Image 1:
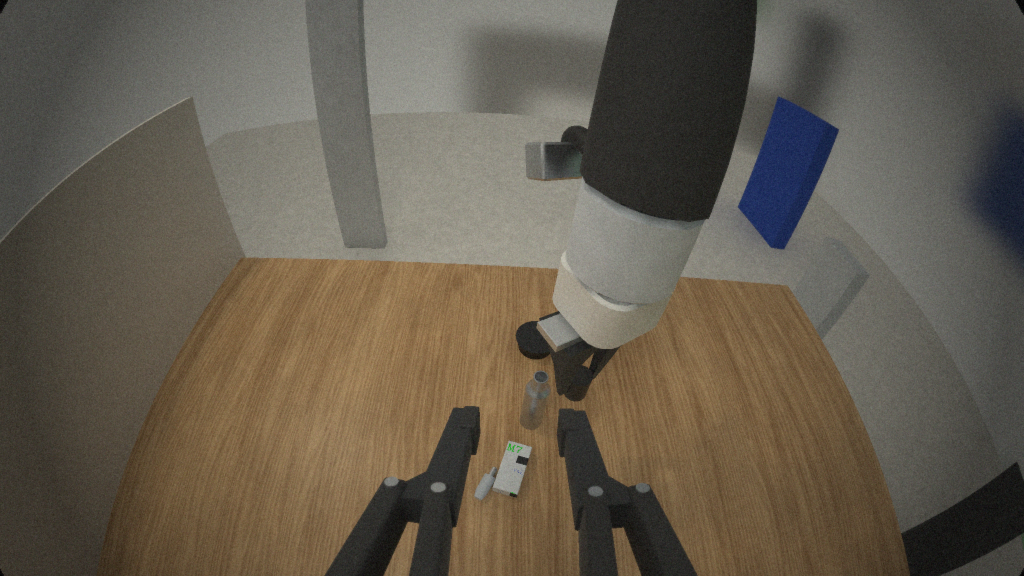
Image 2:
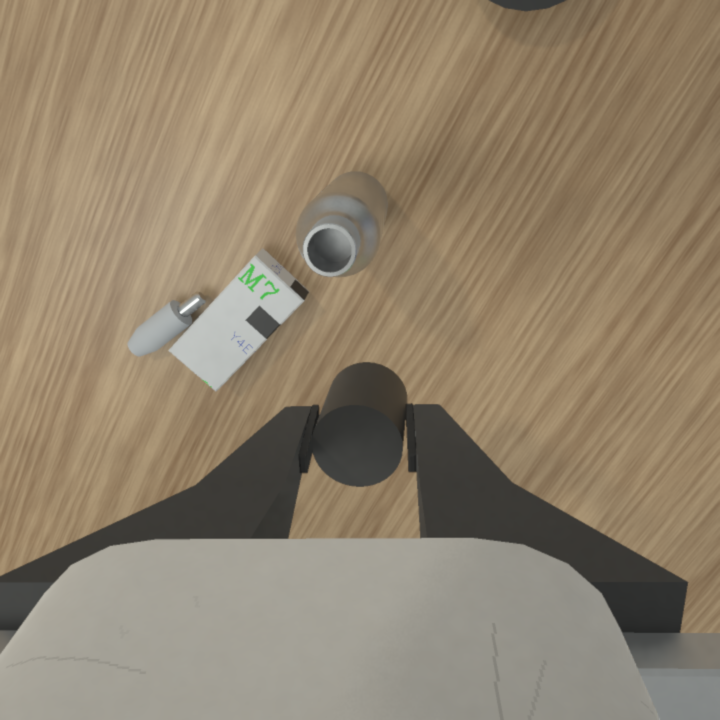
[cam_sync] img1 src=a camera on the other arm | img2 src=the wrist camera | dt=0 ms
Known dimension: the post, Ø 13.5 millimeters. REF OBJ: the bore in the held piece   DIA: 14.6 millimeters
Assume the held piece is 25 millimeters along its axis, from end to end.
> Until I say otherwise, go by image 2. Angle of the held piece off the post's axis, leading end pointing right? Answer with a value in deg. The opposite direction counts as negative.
2
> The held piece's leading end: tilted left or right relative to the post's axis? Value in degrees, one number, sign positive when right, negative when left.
2
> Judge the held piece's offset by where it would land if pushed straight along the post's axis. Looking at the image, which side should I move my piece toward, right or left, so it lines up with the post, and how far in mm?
Left, 19 mm
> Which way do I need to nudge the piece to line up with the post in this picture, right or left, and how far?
Left, 19 mm
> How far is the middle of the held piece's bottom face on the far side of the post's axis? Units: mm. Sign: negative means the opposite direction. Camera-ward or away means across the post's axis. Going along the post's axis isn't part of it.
28
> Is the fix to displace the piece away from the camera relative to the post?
No
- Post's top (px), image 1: (541, 376)
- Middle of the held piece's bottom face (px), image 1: (574, 391)
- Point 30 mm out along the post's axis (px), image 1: (545, 356)
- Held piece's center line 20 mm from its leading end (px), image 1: (579, 378)
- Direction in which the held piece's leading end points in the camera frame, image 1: [-0.04, 0.71, 0.70]
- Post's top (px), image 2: (329, 250)
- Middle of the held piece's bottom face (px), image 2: (368, 398)
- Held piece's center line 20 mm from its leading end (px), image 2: (359, 436)
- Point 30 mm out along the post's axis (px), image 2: (312, 279)
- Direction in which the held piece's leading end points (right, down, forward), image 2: [0.11, -0.35, 0.93]
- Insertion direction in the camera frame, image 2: [0.07, -0.35, 0.93]
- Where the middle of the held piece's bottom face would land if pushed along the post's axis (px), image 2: (371, 374)
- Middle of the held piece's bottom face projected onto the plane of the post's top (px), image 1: (571, 400)
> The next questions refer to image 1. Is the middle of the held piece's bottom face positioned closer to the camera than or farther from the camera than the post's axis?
Closer
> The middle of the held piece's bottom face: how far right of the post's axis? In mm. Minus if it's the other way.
31
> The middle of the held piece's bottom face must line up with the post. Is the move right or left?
Left
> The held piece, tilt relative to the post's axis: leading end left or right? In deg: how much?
Right, 1 degree
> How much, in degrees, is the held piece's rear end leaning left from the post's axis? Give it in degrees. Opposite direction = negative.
1
